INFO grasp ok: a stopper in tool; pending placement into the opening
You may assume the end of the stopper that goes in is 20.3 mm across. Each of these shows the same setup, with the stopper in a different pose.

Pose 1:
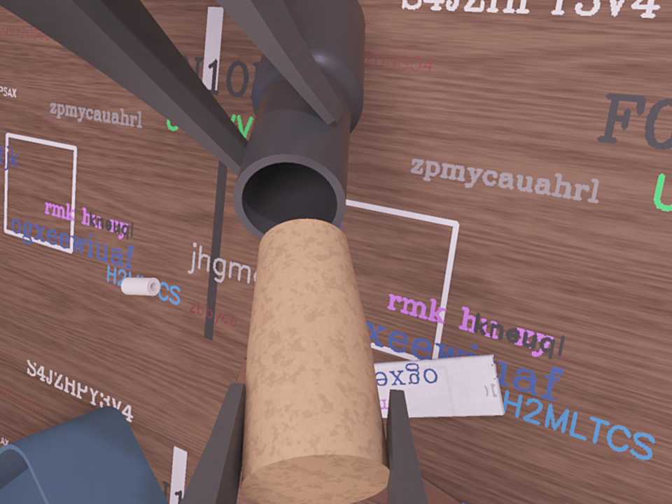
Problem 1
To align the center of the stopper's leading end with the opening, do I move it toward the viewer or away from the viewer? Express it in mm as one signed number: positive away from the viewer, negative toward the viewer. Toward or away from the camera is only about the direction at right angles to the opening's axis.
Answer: 6
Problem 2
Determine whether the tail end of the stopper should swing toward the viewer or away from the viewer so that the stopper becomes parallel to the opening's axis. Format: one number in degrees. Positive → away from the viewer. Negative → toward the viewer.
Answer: -11.8
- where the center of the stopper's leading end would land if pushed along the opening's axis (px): (312, 183)
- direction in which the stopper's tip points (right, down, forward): [-0.08, -0.77, 0.63]

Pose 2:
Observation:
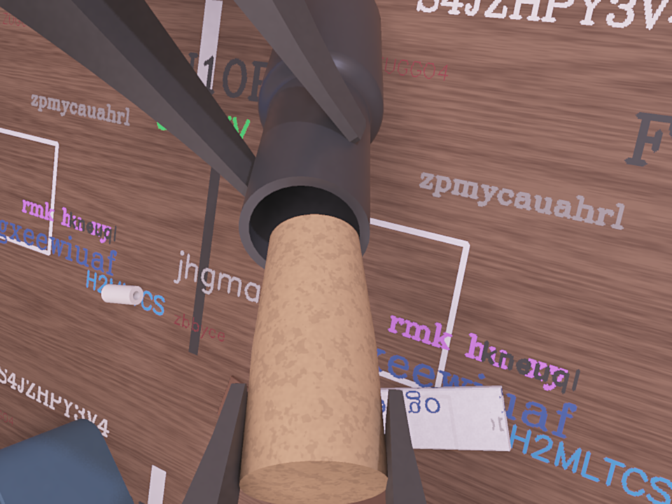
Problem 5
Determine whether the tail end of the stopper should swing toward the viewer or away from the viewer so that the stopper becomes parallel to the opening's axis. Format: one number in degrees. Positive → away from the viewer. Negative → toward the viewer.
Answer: -15.3
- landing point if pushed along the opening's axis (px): (315, 233)
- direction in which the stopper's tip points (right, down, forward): [-0.02, -0.81, 0.59]

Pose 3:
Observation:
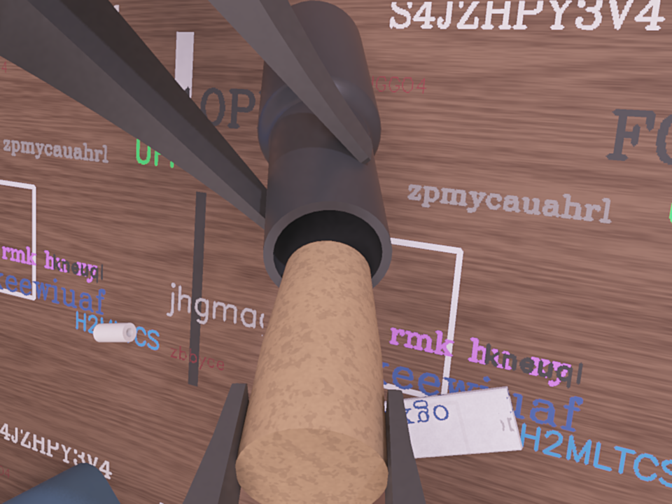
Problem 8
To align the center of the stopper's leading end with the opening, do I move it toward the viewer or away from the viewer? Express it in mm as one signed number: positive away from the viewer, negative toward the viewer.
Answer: -4
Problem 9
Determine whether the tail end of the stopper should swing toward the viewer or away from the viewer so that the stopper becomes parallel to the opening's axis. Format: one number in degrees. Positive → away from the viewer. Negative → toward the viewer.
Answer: -1.1
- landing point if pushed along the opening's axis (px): (327, 271)
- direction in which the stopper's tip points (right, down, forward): [0.04, -0.62, 0.79]

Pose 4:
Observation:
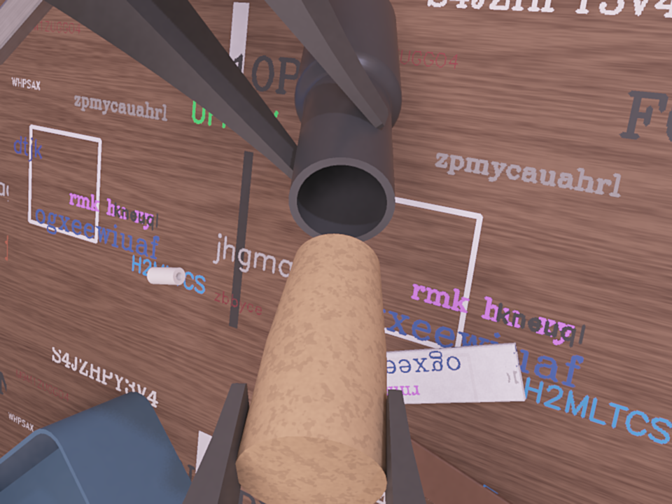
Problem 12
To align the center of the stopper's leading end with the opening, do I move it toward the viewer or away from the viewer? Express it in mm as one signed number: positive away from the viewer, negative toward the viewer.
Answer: 6
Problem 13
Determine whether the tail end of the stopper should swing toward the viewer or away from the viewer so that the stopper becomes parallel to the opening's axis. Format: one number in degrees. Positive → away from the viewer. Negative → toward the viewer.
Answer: -2.8
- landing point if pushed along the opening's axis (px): (342, 182)
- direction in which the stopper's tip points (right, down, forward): [0.08, -0.67, 0.74]

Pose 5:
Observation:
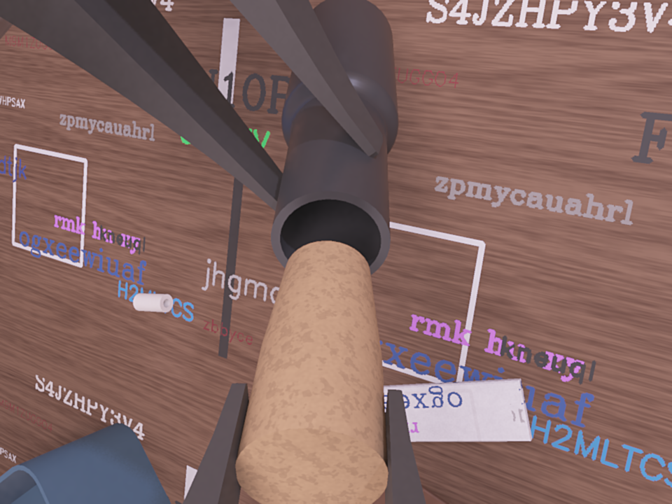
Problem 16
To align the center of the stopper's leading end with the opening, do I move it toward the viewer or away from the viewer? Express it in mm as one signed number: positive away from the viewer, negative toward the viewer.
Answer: 0
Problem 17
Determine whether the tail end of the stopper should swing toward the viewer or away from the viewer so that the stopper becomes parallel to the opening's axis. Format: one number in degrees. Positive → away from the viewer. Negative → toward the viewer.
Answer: 0.0
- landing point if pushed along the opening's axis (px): (330, 241)
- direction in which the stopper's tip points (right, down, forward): [0.04, -0.62, 0.79]

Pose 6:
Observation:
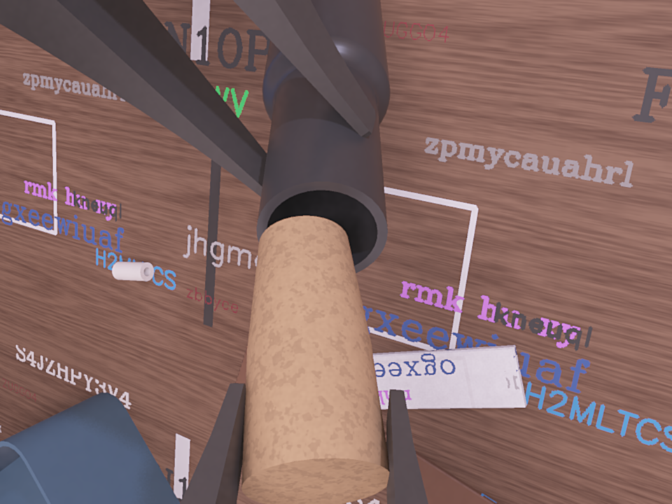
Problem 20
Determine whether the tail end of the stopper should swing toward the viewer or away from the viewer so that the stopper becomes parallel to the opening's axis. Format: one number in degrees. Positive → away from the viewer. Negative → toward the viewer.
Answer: -9.8
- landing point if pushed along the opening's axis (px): (304, 233)
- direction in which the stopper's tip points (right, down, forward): [-0.08, -0.80, 0.60]

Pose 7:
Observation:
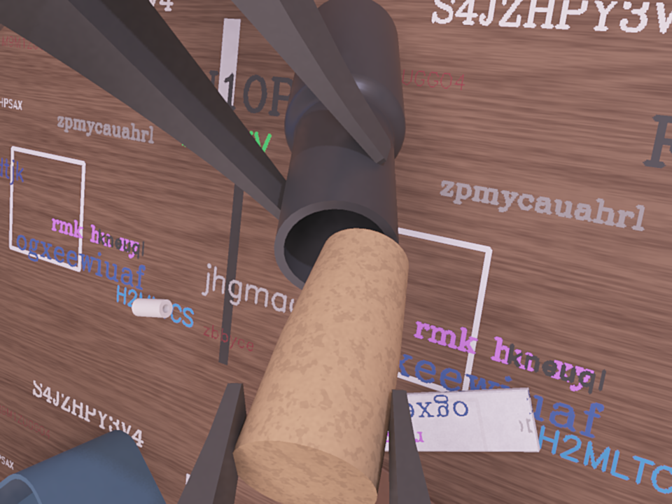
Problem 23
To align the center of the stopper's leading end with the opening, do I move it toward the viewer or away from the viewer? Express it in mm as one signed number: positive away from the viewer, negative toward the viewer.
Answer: 3
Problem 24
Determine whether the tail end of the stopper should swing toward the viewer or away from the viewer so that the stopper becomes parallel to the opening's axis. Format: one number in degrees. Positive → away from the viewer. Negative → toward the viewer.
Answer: -8.6
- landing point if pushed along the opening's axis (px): (365, 243)
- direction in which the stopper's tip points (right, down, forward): [0.23, -0.71, 0.67]

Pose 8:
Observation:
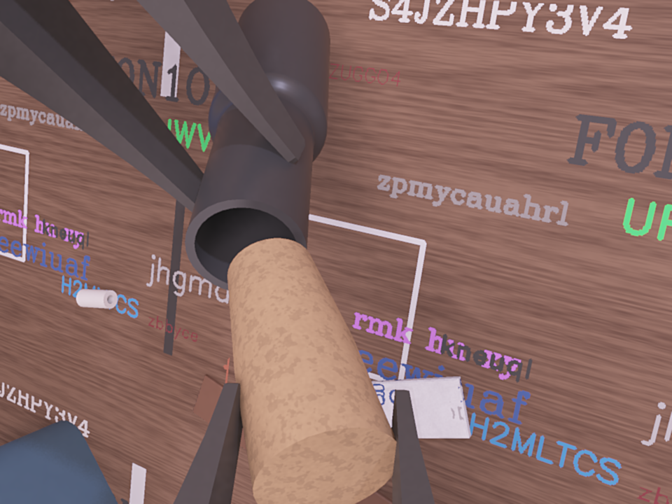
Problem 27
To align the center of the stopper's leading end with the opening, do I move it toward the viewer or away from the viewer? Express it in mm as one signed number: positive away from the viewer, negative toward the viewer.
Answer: 3
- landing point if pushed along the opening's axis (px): (274, 242)
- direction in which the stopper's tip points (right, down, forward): [-0.26, -0.63, 0.73]
